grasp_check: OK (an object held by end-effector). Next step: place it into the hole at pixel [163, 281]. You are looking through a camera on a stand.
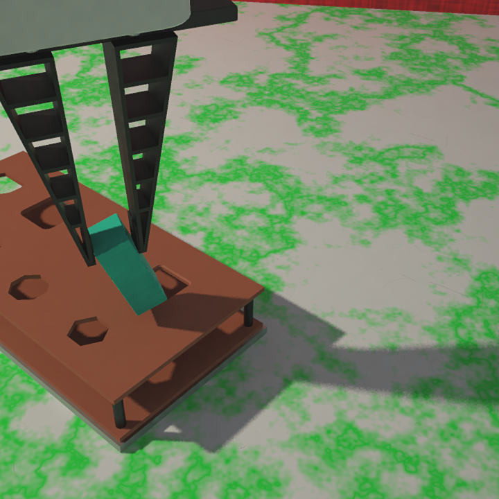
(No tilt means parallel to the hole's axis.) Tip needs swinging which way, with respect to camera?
Toward the camera.

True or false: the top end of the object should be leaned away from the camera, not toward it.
True

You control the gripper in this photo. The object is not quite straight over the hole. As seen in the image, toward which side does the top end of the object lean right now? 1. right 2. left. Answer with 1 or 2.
2

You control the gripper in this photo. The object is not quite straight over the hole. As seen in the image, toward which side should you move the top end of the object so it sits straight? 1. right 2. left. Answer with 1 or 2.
1

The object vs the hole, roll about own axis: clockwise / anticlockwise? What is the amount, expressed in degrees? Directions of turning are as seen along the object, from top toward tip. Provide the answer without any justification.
27 degrees clockwise

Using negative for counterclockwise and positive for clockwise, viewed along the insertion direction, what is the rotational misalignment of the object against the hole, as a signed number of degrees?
+27°

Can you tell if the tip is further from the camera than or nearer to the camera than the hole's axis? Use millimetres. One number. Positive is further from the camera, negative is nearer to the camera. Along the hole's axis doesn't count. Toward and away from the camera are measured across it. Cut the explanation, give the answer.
-19.6

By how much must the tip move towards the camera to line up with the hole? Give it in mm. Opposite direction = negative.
-19.6

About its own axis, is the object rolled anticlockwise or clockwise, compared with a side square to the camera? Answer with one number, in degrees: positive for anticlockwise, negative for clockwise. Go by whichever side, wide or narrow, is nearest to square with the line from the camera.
-7
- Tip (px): (146,294)
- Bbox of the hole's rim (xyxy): [136, 264, 190, 299]
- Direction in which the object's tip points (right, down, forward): [0.31, 0.65, 0.70]
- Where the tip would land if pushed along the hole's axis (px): (148,309)
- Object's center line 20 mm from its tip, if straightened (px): (143,261)
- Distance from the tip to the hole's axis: 21.4 mm
